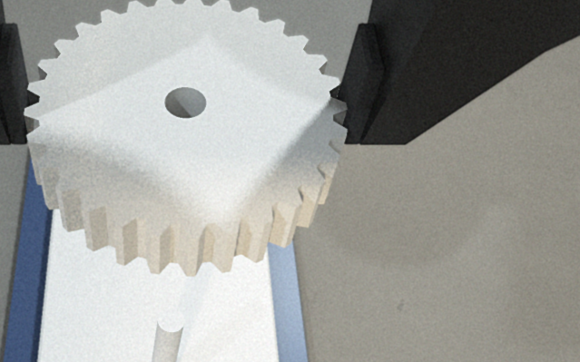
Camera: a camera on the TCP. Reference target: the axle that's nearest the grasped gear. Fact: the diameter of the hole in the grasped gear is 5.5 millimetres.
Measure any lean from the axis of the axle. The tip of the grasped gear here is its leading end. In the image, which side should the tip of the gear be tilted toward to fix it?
Left

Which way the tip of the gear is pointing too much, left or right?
It points too much to the right.

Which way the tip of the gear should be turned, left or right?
It should be turned to the left.

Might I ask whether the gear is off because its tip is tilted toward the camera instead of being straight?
No

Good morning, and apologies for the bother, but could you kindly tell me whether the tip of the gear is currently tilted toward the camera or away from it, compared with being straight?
Away

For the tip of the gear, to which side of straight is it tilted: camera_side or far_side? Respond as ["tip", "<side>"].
["tip", "far_side"]

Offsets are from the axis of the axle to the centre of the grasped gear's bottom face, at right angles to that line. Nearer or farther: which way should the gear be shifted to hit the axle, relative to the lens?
Nearer

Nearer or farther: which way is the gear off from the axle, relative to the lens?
Farther

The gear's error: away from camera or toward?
Away from the camera.

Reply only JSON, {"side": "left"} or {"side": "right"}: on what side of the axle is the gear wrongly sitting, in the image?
{"side": "left"}

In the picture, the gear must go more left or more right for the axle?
More right

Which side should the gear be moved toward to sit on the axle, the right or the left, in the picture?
right
